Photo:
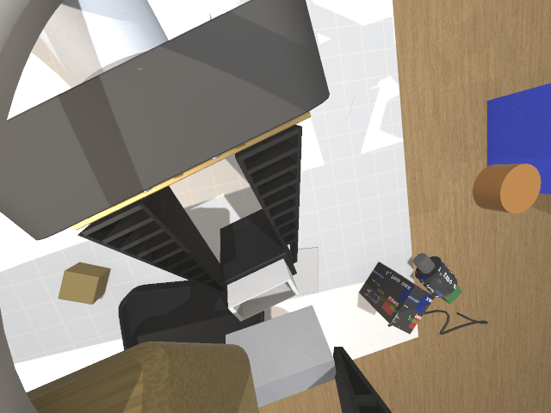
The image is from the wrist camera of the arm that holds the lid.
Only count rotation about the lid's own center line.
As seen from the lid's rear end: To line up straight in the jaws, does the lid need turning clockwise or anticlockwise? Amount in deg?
Clockwise, 12°
